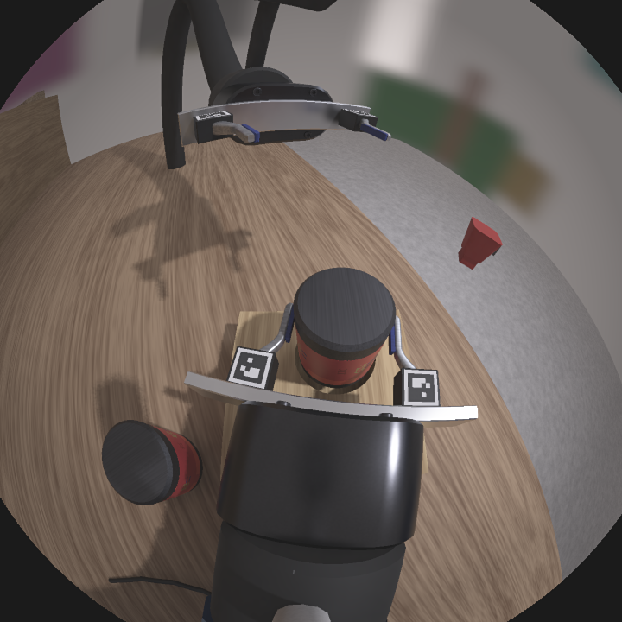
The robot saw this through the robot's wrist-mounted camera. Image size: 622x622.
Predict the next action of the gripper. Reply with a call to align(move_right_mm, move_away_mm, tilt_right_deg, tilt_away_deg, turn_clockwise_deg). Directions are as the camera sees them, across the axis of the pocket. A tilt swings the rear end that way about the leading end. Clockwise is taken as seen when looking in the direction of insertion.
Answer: align(0.0, -0.2, 0, 0, 0)
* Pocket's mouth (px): x=335, y=354
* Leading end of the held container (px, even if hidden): x=335, y=354
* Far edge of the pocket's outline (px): x=342, y=321
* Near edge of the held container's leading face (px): x=329, y=385
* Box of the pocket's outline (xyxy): [294, 320, 375, 394]
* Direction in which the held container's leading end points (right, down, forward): [-0.01, 0.60, 0.80]
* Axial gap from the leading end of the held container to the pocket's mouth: 0.2 mm
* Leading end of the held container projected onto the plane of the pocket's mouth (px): x=335, y=354
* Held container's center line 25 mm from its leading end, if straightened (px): x=339, y=335
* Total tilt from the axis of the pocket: 0 degrees
